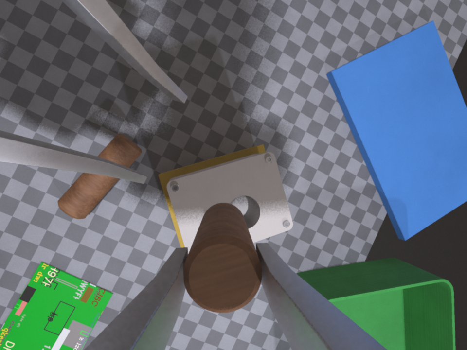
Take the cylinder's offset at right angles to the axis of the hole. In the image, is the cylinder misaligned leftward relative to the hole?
Yes
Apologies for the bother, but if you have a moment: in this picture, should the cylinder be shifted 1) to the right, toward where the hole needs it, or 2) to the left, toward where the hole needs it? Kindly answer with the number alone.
1
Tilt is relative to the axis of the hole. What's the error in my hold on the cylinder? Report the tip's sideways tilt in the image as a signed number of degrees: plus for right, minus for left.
9°
